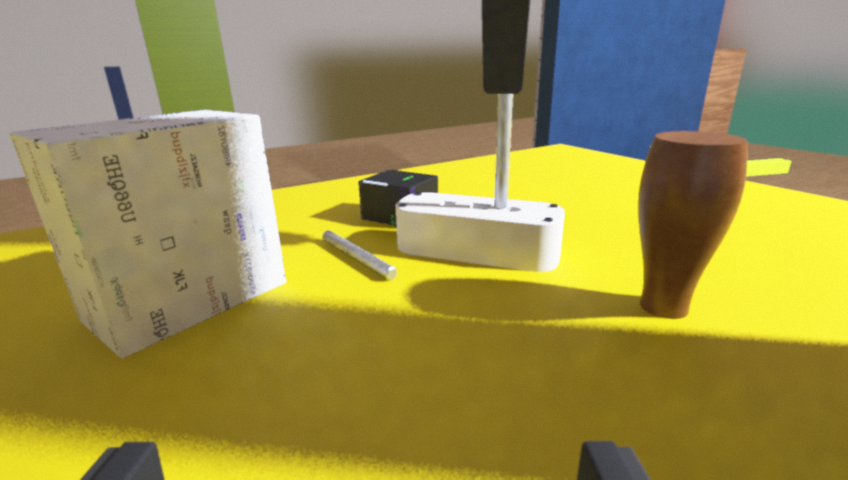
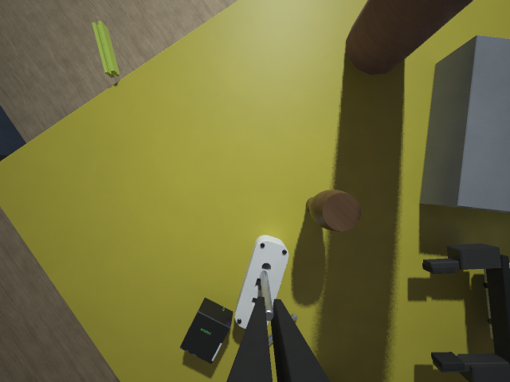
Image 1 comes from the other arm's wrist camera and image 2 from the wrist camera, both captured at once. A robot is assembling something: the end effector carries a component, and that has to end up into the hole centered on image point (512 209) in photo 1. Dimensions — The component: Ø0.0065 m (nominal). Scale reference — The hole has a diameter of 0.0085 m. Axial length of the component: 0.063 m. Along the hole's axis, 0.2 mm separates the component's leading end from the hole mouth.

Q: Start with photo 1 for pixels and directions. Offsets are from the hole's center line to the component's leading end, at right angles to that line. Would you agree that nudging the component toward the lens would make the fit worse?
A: No

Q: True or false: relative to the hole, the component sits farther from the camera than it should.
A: True

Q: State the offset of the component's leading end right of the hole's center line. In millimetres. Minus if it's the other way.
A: -5.9

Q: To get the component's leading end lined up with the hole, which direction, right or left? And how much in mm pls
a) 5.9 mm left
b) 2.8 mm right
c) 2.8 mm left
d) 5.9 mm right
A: d
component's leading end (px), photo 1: (500, 207)
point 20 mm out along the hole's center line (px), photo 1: (514, 169)
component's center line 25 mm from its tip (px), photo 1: (502, 157)
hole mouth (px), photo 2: (266, 267)
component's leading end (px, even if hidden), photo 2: (263, 273)
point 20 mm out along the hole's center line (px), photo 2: (267, 276)
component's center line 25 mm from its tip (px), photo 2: (265, 286)
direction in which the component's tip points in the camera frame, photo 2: [0.00, 0.00, 1.00]
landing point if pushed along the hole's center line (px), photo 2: (263, 273)
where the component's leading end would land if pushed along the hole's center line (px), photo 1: (500, 207)
